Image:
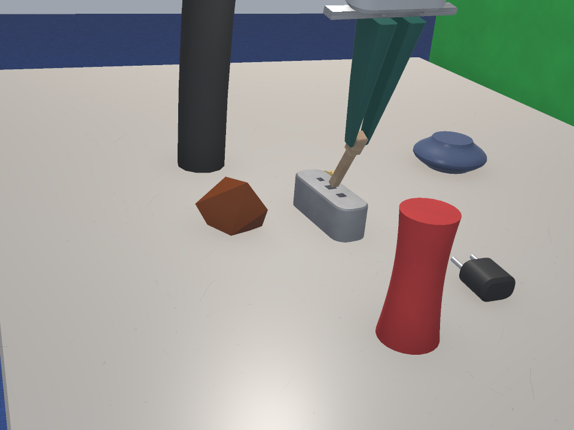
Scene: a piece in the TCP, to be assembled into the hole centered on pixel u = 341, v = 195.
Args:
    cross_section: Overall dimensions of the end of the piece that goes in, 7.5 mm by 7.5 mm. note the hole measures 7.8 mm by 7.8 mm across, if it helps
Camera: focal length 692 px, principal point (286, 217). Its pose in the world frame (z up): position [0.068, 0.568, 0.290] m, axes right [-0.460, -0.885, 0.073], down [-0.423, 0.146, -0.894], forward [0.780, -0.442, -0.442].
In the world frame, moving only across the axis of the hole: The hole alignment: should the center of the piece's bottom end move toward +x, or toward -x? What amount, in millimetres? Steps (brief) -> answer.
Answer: Move to the right ≈ 8.2 mm, along [-0.56, -0.83, 0.00]
Move away from the viewer ≈ 2.1 mm, along [0.83, -0.56, 0.00]
x: 8.2 × -0.56 + 2.1 × 0.83 = -2.8 mm
Answer: -x, 2.8 mm

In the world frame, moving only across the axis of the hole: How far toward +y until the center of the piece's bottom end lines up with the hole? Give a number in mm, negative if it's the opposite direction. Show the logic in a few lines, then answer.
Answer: Move to the right ≈ 8.2 mm, along [-0.56, -0.83, 0.00]
Move away from the viewer ≈ 2.1 mm, along [0.83, -0.56, 0.00]
y: 8.2 × -0.83 + 2.1 × -0.56 = -8.0 mm
Answer: -8.0

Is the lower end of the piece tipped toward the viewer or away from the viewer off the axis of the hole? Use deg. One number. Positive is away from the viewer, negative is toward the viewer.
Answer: 26

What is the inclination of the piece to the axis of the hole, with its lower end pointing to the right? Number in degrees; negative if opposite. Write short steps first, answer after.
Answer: Lower end at (333, 184)
50 mm back along its center line: (353, 149)
If it were straight, that would be at (339, 131)
The difference has a component of 15.5 px to the right
At about 1.17 px/mm, that's 15.5 / 1.17 = 13.2 mm
Its rear end leans asin(13.2 / 50) = 15° that way, so its lower end points to the left
Answer: -15

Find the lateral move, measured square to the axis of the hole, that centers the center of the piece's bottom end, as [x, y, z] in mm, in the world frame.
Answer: [-2.8, -8.0, 0.0]

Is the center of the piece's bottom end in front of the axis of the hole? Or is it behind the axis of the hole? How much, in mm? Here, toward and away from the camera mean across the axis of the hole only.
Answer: Can't tell exactly from this view: probably between 5.0 mm in front and 5.0 mm behind. I'd look again from closer, or from another side.

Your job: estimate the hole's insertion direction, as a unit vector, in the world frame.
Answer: [0.00, 0.00, -1.00]

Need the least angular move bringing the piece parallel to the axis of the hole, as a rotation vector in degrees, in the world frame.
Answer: [1, 30, 0]
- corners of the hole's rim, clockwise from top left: (335, 194), (342, 193), (347, 196), (339, 197)
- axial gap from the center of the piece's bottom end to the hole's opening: 10.9 mm
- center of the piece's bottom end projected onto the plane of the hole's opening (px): (332, 195)
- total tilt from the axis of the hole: 30°
